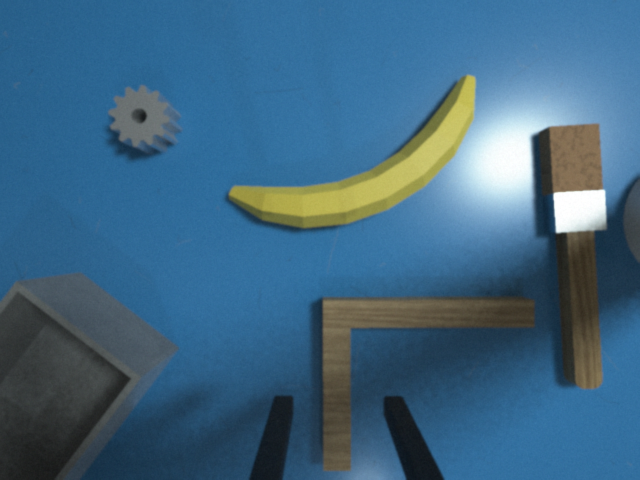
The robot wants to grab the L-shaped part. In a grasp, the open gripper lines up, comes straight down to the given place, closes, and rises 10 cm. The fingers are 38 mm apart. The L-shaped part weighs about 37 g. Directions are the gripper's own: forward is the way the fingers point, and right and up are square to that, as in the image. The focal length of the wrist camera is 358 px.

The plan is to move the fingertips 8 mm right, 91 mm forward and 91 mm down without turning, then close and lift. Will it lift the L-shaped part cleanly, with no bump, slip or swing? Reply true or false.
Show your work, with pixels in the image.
Open fingertips: (316, 475) and (372, 475)
Their height above the table: 8 mm
Way in: clear.
Between the pads: nothing. They close 3 mm to the side of it.
Answer: false
